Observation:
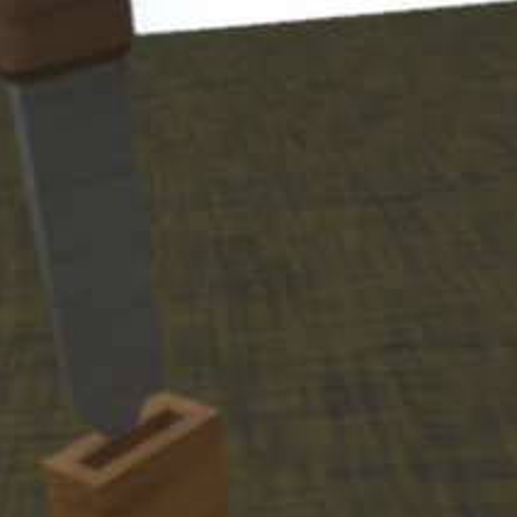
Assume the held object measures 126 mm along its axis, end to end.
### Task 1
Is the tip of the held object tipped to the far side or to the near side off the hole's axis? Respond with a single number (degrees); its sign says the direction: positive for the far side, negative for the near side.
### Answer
0
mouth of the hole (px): (132, 435)
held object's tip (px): (120, 430)
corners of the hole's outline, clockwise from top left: (75, 459), (165, 406), (187, 413), (97, 468)
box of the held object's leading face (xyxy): [102, 421, 137, 439]
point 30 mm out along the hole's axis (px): (107, 255)
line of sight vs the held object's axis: 62°
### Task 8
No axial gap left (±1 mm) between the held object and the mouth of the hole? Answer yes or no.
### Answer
yes
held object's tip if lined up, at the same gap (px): (132, 432)
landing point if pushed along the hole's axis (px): (121, 433)
